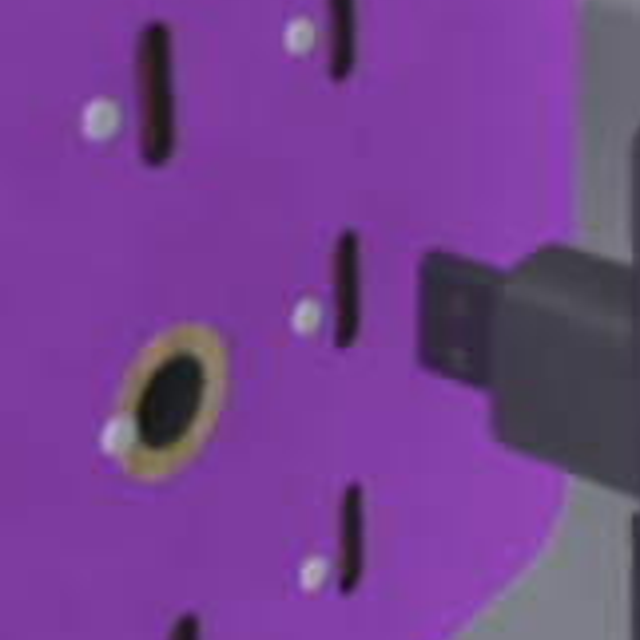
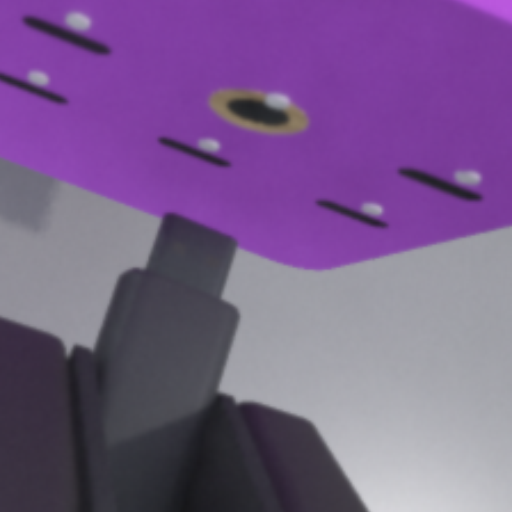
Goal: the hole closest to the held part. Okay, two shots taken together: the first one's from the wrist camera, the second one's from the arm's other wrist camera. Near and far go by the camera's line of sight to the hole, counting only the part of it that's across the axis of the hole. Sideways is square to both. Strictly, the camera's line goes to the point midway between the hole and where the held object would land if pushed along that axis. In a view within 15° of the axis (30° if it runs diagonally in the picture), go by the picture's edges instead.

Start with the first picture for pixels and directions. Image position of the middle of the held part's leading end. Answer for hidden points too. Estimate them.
[425, 307]
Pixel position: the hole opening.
[346, 290]
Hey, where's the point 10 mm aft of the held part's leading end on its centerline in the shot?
[565, 356]
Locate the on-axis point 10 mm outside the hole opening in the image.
[473, 330]
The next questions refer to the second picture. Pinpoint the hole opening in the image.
[194, 152]
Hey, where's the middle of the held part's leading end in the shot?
[201, 227]
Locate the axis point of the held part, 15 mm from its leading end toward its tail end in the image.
[155, 366]
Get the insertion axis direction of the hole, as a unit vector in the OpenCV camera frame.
[0.31, -0.91, 0.27]
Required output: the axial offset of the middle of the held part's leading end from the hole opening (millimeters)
8.2
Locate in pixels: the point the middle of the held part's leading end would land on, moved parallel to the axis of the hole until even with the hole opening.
[222, 154]
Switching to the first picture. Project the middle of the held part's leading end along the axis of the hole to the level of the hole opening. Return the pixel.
[320, 274]
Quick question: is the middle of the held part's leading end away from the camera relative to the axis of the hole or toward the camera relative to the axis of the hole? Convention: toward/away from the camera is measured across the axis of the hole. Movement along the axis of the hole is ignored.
Toward
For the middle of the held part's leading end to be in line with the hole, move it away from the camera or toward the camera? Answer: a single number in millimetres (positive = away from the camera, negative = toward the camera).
+3.3
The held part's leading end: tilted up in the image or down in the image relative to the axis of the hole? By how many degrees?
2 deg up
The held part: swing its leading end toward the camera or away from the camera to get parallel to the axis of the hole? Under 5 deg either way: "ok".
ok
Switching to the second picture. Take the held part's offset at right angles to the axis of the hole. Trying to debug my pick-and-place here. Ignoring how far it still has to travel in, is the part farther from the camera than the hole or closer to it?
Closer
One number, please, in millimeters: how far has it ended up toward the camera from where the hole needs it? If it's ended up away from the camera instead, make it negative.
+1.8 mm
